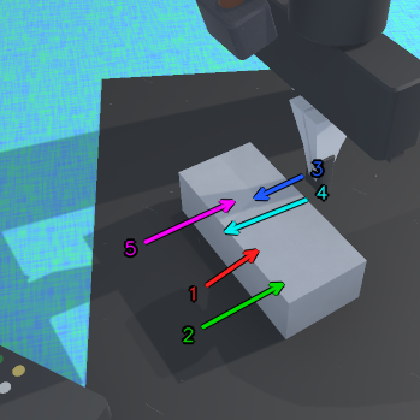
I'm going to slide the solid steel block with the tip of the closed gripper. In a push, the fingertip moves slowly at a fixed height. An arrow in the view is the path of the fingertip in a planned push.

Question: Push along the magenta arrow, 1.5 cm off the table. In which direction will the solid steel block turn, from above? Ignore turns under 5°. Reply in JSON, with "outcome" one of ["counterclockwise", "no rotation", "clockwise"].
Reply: {"outcome": "clockwise"}

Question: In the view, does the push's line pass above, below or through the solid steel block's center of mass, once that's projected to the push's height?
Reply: Above it

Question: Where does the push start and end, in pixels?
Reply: From (145, 241) to (232, 202)
